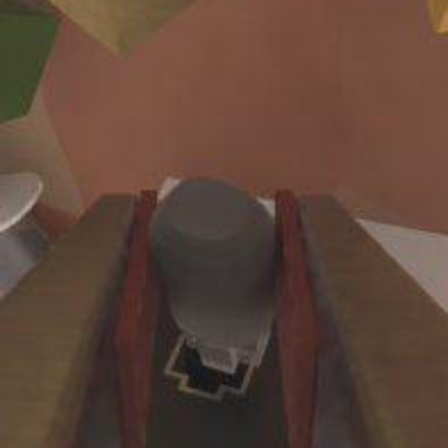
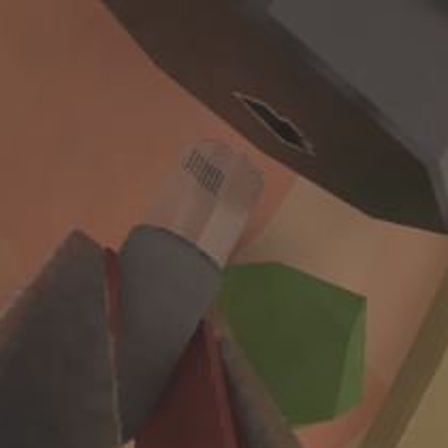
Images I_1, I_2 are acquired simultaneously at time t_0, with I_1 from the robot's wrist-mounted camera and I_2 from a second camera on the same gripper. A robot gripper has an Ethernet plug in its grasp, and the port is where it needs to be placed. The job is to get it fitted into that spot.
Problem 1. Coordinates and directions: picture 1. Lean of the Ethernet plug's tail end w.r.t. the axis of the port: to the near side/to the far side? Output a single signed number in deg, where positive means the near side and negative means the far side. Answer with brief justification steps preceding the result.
If it were straight, the Ethernet plug would be seen about 34° from end-on
It's seen about 19° from end-on
Its tail end leans 34 - 19 = 15° to the near side, so its tip points to the far side
Answer: 15

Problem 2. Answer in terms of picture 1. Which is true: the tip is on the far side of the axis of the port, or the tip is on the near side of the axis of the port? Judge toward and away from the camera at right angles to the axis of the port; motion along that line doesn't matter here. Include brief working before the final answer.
Picture 1: tip at x=229, y=339, port at x=211, y=364
Picture 2: tip at x=227, y=160, port at x=275, y=123
Let g be the gap along the axis, d the offset away from picture 1's camera, and s the offset to the right in picture 1
s ≈ 2.9 mm
In picture 1 it looks 4.0 mm out along the axis: 0.54 g + 0.84 d - 0.02 s = 4.0
In picture 2 it looks 8.4 mm out along the axis: 0.98 g + 0.19 d - 0.07 s = 8.4
Solving: g = 9.0 mm, d = -0.9 mm
Answer: Near side

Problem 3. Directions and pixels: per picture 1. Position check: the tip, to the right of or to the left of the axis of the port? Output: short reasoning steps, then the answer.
Tip at x=229, y=339, port at x=211, y=364
Gap along the axis ≈ 9.0 mm
Pushed straight in, it lands at x=229, y=368
Its miss has a component of 17.7 px right
Scale that way ≈ 6.07 px/mm
Offset = 17.7 / 6.07 = 2.9 mm
Answer: Right

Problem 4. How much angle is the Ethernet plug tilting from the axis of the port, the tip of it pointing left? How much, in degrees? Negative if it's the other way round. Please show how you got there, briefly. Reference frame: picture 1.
Tip at x=229, y=339
30 mm back along its center line: x=216, y=266
If it were straight, that would be at x=232, y=212
The difference has a component of 15.4 px left
At about 7.78 px/mm, that's 15.4 / 7.78 = 2.0 mm
Its tail end leans asin(2.0 / 30) = 4° that way, so its tip points right
Answer: -4
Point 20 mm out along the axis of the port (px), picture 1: x=210, y=293
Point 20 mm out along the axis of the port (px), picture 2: x=194, y=231
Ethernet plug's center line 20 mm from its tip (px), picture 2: x=162, y=280
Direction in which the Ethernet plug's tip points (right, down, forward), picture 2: [0.48, -0.78, 0.41]
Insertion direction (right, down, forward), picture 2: [0.61, -0.78, 0.15]
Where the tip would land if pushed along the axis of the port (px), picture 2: x=263, y=111

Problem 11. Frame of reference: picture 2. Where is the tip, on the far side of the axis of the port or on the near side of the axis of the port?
Near side
